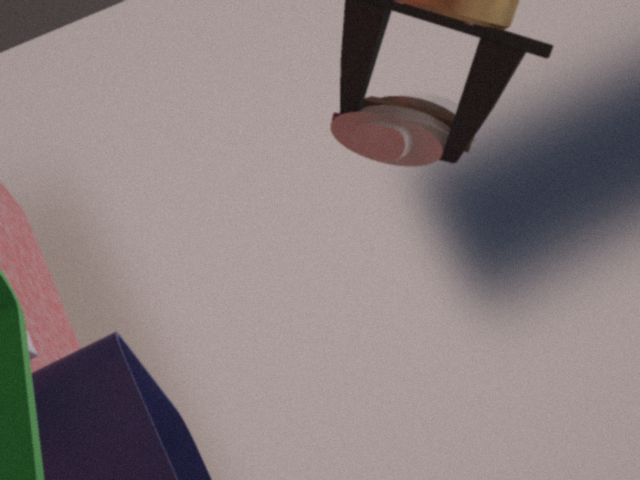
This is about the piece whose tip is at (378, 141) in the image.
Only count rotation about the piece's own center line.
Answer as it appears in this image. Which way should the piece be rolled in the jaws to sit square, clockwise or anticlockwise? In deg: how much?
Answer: clockwise, 5 deg
